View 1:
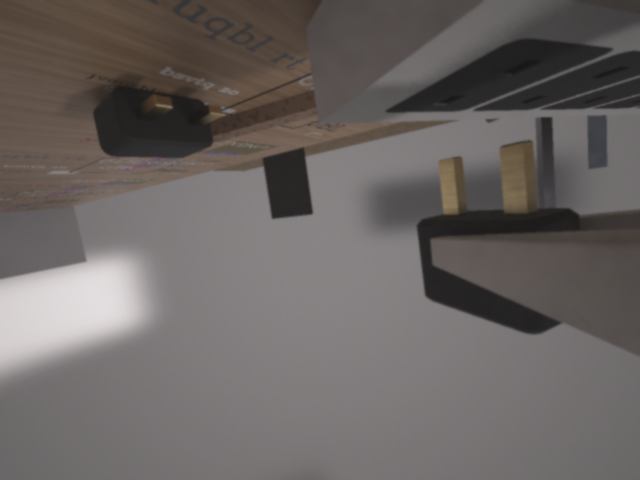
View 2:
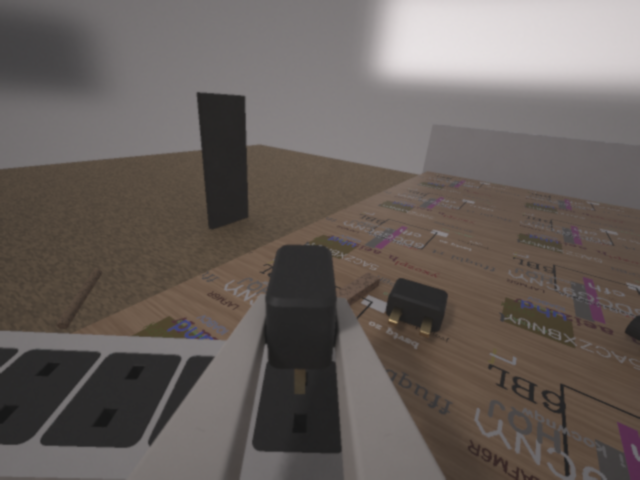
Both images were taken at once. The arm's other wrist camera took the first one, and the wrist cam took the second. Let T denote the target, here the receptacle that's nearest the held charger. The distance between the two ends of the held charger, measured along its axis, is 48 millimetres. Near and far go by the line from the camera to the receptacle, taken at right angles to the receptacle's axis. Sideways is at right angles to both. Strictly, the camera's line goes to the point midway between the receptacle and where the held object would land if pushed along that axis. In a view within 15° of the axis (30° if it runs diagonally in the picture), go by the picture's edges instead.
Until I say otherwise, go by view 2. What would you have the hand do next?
Shift the held charger 0.9 mm right and 2.6 mm to the near side. Then guide it straight in.
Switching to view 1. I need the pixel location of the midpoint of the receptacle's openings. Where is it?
(480, 86)
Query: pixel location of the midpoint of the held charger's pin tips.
(479, 151)
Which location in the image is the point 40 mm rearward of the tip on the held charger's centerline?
(490, 281)
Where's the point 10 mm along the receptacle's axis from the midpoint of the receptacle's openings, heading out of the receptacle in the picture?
(483, 123)
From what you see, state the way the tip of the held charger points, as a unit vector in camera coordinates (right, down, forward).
[-0.16, -0.98, -0.14]
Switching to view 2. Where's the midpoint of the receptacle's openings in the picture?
(301, 398)
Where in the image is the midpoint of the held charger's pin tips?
(301, 365)
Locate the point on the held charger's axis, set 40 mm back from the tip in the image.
(302, 286)
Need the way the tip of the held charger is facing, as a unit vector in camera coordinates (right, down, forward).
[-0.04, 0.91, 0.42]
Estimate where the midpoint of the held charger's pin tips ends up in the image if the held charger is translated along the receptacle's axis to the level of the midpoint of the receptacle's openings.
(299, 393)
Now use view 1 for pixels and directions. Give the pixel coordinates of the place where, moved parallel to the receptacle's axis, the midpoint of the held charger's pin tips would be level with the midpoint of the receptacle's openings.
(474, 90)
